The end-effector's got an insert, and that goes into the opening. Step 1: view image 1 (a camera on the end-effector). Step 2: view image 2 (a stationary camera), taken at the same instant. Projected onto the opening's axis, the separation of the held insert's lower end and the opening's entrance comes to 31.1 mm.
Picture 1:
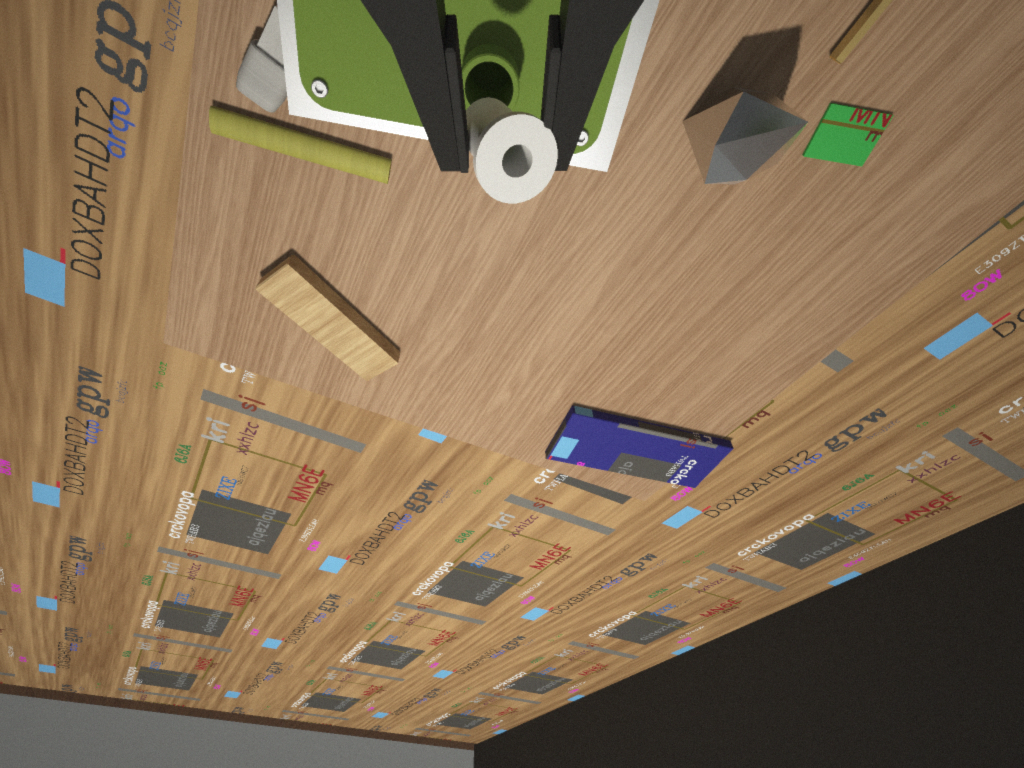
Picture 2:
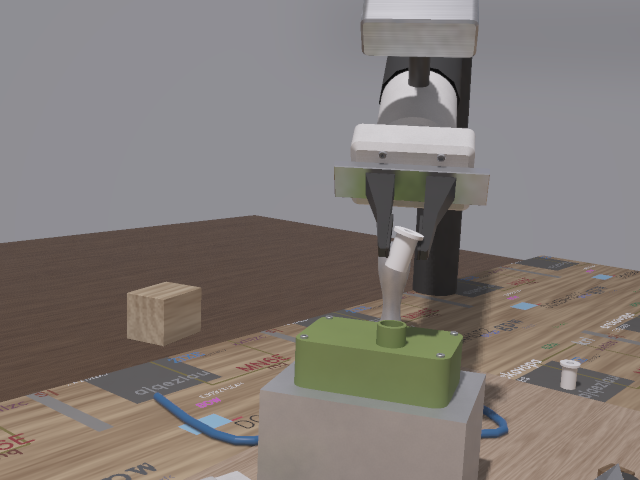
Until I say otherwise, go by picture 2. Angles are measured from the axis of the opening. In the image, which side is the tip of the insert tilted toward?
Left
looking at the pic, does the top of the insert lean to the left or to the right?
right
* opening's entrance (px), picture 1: (489, 89)
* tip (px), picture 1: (487, 128)
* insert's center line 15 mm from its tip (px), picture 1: (507, 150)
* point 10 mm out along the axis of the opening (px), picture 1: (488, 100)
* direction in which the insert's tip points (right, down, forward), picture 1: [-0.30, -0.64, 0.70]
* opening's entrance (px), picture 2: (391, 323)
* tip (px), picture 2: (395, 268)
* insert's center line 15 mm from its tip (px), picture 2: (405, 242)
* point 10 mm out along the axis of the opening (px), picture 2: (393, 305)
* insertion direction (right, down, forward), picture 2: [-0.04, 0.99, 0.17]
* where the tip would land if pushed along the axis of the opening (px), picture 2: (392, 323)
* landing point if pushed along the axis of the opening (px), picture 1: (489, 89)
